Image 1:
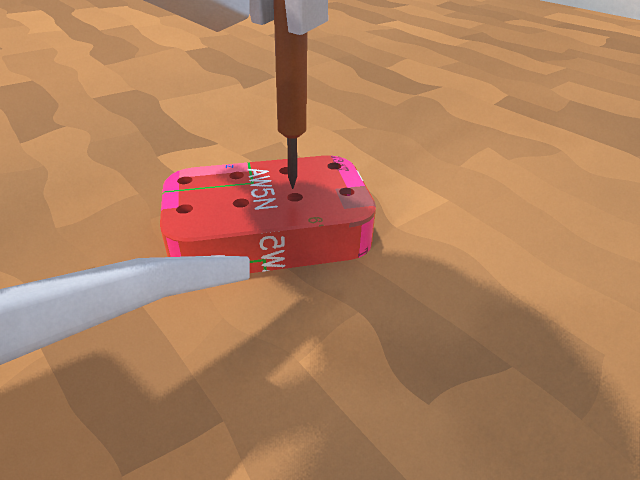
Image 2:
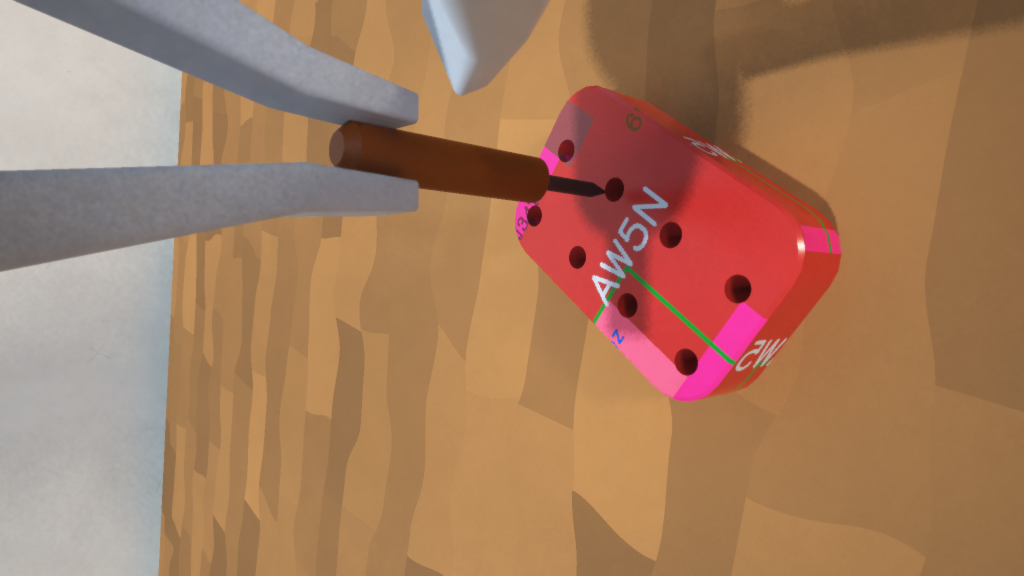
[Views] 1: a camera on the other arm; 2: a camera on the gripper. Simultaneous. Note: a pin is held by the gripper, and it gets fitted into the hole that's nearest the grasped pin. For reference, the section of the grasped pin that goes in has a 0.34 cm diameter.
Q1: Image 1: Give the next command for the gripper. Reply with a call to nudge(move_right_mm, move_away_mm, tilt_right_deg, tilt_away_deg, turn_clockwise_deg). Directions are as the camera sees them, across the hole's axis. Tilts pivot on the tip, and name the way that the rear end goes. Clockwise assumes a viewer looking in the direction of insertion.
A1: nudge(0.7, -0.6, -1, 0, 0)
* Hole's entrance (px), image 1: x=294, y=197
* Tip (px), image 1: x=292, y=188
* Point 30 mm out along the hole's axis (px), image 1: x=293, y=120
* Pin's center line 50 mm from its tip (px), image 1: x=291, y=45
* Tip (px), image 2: x=605, y=192
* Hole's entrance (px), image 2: x=614, y=189
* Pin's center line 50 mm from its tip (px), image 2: x=425, y=162
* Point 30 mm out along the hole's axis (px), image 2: x=521, y=174
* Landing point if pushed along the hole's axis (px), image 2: x=614, y=193
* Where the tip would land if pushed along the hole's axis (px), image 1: x=292, y=196
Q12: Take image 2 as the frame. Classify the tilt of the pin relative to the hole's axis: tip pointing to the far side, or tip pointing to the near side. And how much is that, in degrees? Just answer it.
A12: Near side, 1 degree
